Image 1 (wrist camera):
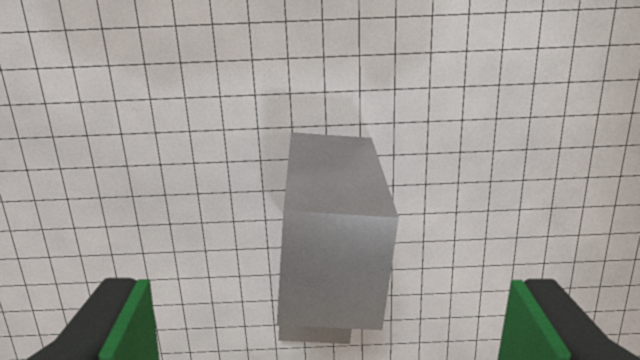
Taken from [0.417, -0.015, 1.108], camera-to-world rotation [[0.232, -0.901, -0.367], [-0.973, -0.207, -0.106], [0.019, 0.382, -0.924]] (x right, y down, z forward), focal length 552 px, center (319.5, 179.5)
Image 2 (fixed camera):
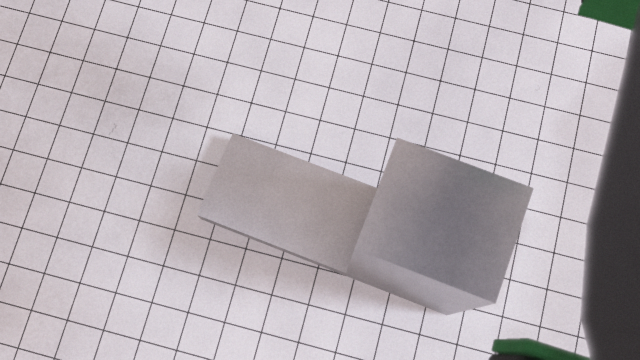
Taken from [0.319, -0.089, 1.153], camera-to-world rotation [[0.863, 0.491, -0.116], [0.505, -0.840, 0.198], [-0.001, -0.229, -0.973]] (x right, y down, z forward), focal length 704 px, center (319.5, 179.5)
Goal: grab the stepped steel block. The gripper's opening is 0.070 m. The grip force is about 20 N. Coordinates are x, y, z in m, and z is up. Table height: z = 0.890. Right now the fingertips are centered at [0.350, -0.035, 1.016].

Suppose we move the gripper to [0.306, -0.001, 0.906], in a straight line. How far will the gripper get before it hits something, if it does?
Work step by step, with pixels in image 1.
Path of the gripper's tip: [330, 324] to [215, 229]
Height above the table: 0.126 m to 0.016 m
After 0.058 m, a finger hits the stepped steel block at [381, 232].
Answer: About 0.058 m

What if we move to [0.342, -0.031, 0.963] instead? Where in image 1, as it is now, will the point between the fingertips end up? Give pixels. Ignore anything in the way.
[305, 232]

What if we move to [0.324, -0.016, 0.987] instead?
[234, 323]

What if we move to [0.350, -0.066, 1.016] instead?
[476, 352]

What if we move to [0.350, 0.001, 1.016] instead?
[153, 292]
